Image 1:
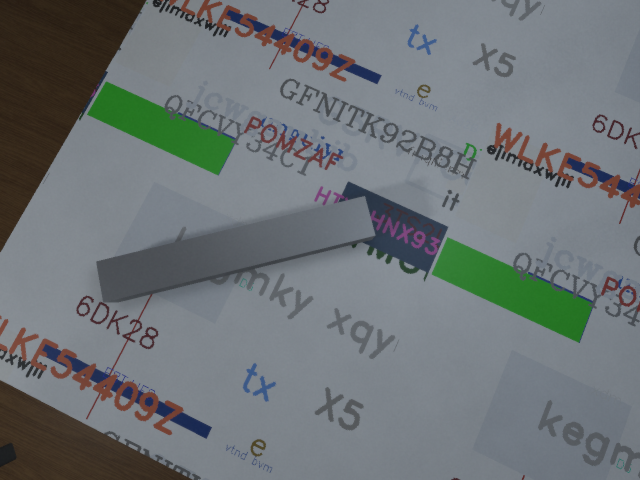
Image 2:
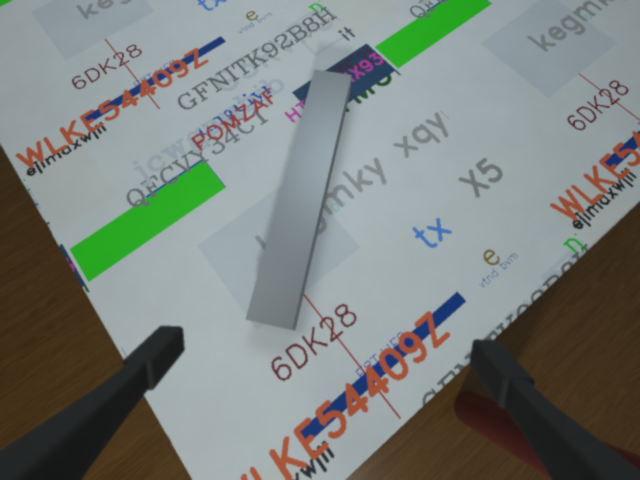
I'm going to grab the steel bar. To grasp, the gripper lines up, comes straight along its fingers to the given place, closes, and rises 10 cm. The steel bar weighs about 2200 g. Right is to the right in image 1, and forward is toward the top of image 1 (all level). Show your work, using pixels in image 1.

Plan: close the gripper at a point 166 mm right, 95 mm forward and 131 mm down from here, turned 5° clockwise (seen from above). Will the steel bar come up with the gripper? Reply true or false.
Open fingertips: (277, 173) and (312, 280)
Their height above the table: 36 mm
Way in: clear.
Between the pads: nothing. They close 6 mm short of it.
Answer: false
